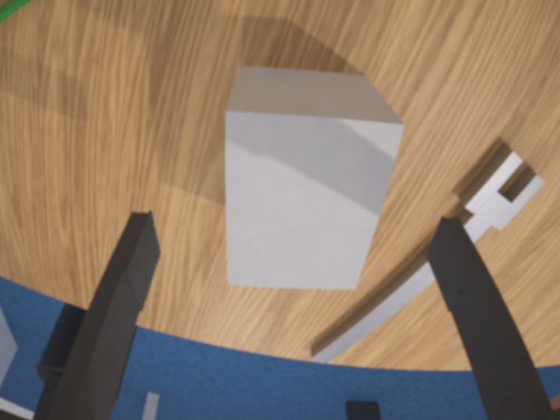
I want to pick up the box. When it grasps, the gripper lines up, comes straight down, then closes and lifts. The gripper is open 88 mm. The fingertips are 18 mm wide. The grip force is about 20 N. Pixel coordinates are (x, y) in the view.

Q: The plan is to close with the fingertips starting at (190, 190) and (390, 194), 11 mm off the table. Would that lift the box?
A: Yes
